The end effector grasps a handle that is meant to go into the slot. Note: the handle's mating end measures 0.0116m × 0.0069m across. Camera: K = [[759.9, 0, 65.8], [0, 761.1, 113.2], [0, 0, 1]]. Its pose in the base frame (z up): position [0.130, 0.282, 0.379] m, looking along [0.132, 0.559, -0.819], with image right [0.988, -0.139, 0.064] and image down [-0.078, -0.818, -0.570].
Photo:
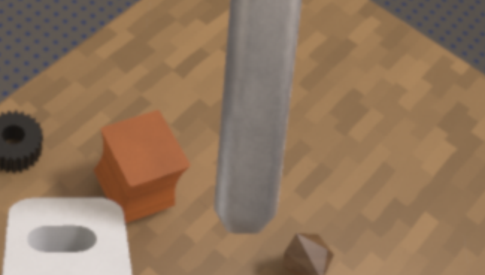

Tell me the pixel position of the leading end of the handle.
(243, 228)
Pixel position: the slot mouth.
(61, 238)
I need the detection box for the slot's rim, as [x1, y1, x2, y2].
[27, 225, 96, 252]
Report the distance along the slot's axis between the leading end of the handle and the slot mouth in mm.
2.4 mm
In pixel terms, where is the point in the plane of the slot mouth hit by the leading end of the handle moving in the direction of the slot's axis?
(241, 238)
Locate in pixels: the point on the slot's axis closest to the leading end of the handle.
(61, 228)
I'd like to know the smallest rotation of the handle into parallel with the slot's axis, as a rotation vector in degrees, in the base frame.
[6, -1, 0]
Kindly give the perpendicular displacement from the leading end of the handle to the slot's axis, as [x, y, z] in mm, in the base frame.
[-33.5, 4.8, -2.1]
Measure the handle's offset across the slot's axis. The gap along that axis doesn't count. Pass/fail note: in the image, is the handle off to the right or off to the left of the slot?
Off to the right
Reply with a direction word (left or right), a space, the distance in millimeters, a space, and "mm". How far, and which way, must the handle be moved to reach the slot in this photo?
left 33.6 mm
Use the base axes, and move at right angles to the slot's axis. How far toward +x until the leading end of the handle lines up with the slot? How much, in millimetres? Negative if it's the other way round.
-33.5
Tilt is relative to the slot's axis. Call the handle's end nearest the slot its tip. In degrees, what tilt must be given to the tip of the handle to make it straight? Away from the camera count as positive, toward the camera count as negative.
+6°
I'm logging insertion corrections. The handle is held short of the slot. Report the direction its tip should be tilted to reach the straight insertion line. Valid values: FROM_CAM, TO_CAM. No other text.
FROM_CAM
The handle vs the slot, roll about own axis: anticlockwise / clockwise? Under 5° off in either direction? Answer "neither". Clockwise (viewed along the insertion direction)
neither
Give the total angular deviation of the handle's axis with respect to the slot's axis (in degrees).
6°
